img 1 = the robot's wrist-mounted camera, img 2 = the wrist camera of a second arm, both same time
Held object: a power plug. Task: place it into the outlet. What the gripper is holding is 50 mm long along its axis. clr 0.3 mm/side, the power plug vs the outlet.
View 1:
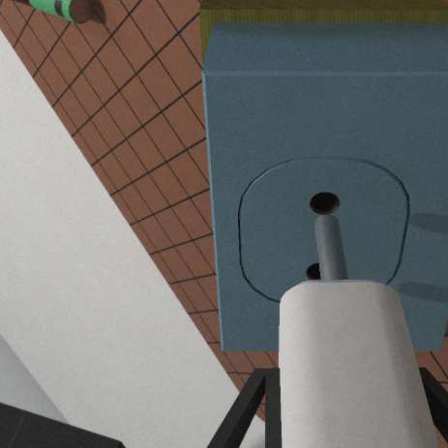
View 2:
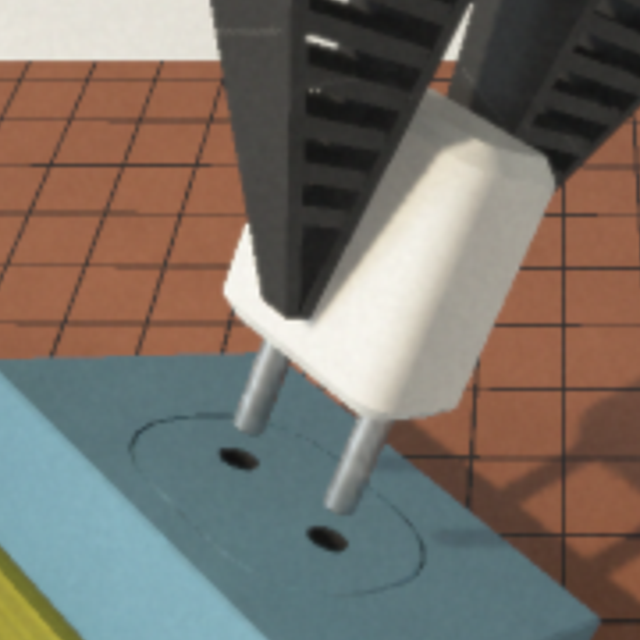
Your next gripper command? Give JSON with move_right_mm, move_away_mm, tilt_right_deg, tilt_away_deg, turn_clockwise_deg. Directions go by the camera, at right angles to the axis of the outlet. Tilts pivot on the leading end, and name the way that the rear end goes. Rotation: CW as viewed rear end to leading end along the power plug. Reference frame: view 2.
{"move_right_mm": 0.2, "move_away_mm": 0.0, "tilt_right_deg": 0, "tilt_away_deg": 0, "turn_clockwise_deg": 0}
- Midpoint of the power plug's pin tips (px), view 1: (323, 258)
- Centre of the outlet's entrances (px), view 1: (322, 239)
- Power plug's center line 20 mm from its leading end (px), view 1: (336, 360)
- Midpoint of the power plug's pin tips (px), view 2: (292, 467)
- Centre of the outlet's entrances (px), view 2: (282, 497)
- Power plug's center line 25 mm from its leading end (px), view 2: (358, 299)
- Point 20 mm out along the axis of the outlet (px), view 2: (332, 368)
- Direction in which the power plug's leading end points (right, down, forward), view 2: [-0.41, 0.83, 0.38]
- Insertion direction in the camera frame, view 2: [-0.41, 0.83, 0.38]
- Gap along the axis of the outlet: 4.8 mm
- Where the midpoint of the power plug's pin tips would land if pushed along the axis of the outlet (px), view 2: (280, 497)
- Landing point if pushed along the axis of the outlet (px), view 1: (321, 238)
